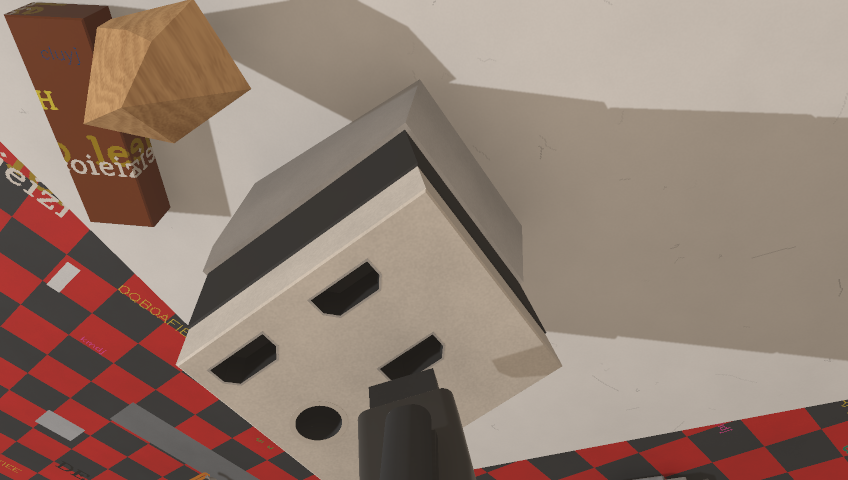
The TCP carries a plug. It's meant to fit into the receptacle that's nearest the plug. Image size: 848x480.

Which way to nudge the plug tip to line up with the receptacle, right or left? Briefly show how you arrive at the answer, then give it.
Leading end at (404, 388), receptacle at (414, 360)
Gap along the axis ≈ 8.1 mm
Pushed straight in, it lands at (401, 369)
Its miss has a component of 14.2 px left
Scale that way ≈ 3.48 px/mm
Offset = 14.2 / 3.48 = 4.1 mm
=> right
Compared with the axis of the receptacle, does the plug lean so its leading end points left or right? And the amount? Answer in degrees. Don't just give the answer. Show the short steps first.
Leading end at (404, 388)
10 mm back along its center line: (408, 413)
If it were straight, that would be at (409, 414)
The difference has a component of 0.3 px left
At about 3.85 px/mm, that's 0.3 / 3.85 = 0.1 mm
Its rear end leans asin(0.1 / 10) = 1° that way, so its leading end points right
=> right, 1°
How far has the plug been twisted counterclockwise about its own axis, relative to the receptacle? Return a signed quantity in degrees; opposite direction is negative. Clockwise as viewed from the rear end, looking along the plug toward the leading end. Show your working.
Across its leading end, its midline runs from (373, 398) to (436, 379)
Matched to the receptacle, that would run from (378, 406) to (431, 370)
So it's rolled about 20° clockwise
=> -20
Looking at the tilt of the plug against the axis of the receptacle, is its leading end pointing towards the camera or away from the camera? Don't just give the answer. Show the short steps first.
Leading end at (404, 388)
10 mm back along its center line: (408, 413)
If it were straight, that would be at (409, 414)
The difference has a component of 1.5 px towards the camera
At about 2.87 px/mm, that's 1.5 / 2.87 = 0.5 mm
Its rear end leans asin(0.5 / 10) = 3° that way, so its leading end points away from the camera
=> away
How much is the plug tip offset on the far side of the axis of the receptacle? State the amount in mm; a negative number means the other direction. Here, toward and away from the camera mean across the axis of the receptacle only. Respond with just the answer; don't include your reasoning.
+2.2
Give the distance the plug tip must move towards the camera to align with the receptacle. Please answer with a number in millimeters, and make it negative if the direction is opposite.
+2.2
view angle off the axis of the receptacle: 39°
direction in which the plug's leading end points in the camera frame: [-0.12, -0.40, 0.91]
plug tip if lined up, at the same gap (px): (418, 379)
